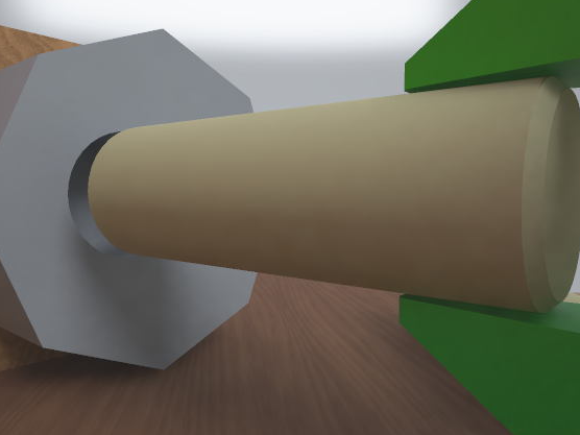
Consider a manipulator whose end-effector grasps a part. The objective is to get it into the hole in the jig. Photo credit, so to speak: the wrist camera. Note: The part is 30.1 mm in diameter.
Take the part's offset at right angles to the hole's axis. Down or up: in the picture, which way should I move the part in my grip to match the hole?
down
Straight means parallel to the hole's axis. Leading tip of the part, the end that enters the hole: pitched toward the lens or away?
Toward the lens
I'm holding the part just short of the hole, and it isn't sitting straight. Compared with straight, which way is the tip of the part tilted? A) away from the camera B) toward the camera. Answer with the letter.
B
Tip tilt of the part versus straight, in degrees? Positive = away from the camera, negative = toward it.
-2°
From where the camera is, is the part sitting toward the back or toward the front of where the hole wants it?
front
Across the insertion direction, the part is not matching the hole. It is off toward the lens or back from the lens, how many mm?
Toward the lens, 4.6 mm.
